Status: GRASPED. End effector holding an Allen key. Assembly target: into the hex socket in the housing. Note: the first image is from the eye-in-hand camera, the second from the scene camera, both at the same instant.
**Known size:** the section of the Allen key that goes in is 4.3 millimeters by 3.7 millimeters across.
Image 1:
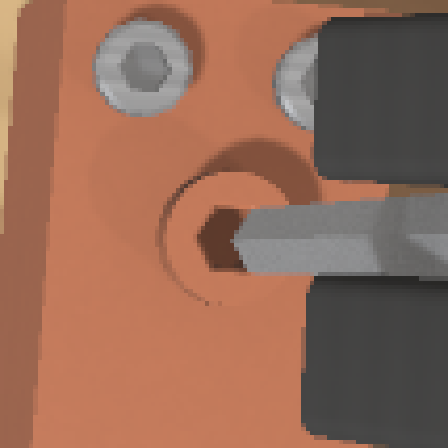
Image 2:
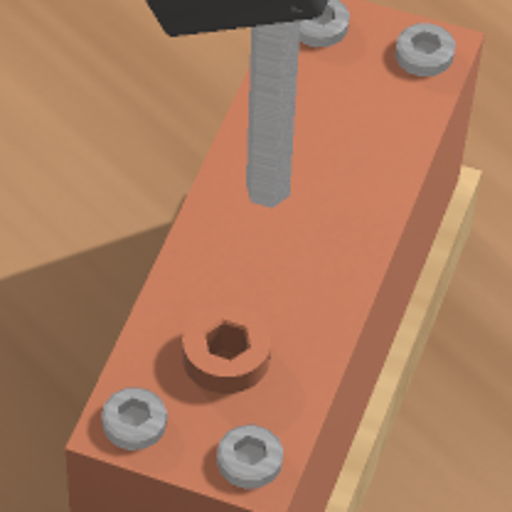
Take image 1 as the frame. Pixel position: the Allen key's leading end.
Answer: (267, 241)
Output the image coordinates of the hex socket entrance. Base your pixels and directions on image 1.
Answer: (232, 238)
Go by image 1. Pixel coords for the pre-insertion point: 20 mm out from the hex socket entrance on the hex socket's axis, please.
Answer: (299, 243)
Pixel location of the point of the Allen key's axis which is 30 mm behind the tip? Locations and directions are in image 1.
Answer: (406, 238)
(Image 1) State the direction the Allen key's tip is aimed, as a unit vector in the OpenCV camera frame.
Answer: [-0.17, 0.03, 0.98]
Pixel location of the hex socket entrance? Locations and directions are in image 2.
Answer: (226, 340)
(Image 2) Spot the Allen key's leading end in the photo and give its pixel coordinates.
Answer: (267, 191)
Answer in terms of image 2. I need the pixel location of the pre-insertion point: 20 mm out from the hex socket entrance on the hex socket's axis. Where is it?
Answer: (231, 223)
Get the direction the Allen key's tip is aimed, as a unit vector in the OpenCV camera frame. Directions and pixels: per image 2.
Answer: [0.06, 0.52, 0.85]
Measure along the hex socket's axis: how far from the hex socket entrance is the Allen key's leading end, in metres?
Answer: 0.026 m
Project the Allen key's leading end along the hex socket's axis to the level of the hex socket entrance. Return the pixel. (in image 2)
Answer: (257, 349)
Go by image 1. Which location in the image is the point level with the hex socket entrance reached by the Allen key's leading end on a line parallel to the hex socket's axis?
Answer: (183, 235)
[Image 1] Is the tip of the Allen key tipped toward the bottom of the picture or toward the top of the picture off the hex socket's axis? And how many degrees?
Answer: Down, 1°
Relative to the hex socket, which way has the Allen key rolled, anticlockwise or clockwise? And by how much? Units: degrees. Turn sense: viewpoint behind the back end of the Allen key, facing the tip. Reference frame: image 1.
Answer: Anticlockwise, 2°
